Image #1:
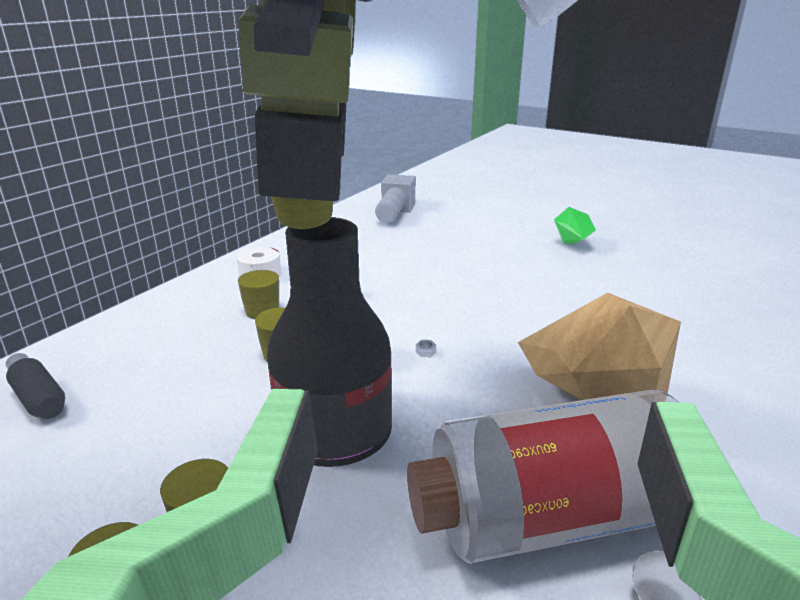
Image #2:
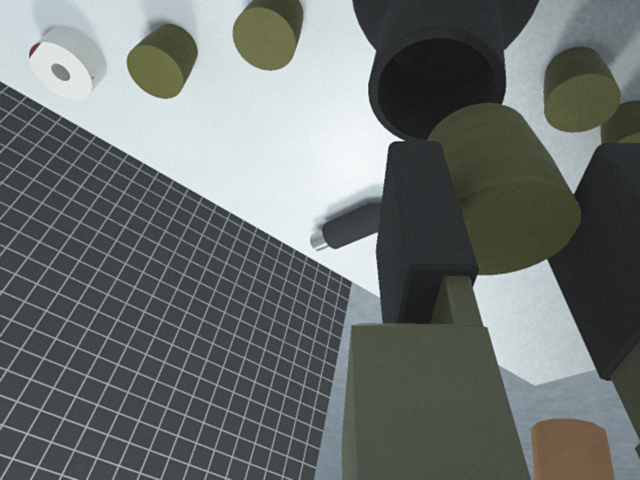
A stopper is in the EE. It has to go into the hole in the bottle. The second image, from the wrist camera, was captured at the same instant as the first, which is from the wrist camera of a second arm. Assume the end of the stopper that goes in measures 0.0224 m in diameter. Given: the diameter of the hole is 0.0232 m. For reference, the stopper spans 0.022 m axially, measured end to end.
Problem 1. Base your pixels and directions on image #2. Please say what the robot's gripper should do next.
Tilt the stopper's tail end 11° left and 2° to the near side, pivoting on its leading end. Shift the stopper 8 mm left and 6 mm to the near side. Then slide it straight in.
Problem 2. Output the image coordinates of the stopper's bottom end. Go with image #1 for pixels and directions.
[305, 214]
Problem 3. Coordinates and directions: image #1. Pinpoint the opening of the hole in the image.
[321, 228]
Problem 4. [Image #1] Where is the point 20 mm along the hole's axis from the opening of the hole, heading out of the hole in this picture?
[318, 176]
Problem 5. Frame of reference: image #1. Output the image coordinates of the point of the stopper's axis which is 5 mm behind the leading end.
[303, 201]
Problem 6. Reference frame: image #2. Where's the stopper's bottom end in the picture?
[475, 146]
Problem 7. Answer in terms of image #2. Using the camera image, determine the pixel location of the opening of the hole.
[434, 93]
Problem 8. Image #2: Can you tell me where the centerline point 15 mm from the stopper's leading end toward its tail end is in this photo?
[492, 201]
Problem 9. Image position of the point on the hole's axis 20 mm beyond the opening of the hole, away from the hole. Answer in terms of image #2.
[429, 157]
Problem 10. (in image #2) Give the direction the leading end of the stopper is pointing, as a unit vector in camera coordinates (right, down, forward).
[0.02, -0.77, 0.64]
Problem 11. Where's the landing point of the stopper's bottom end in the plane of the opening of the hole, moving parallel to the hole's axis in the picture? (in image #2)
[475, 117]
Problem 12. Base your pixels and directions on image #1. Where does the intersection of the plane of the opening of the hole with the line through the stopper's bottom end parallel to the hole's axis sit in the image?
[306, 238]
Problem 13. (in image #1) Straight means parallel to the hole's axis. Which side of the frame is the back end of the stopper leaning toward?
Left
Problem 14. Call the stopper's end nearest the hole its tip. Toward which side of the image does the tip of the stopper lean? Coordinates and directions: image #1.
Right
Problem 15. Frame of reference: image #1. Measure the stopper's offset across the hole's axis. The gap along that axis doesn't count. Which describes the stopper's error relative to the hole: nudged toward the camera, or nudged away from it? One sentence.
It's nudged toward the camera.
